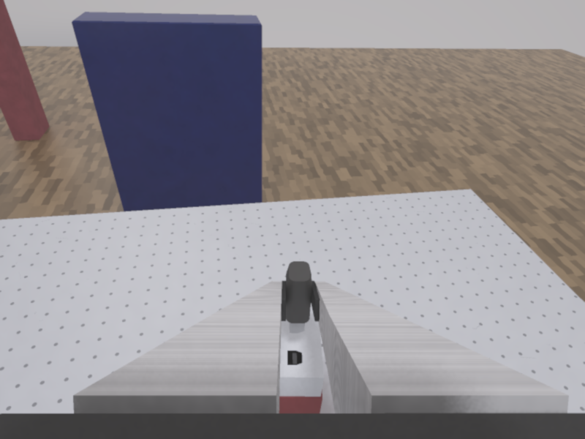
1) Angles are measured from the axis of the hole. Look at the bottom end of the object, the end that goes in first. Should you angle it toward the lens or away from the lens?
toward
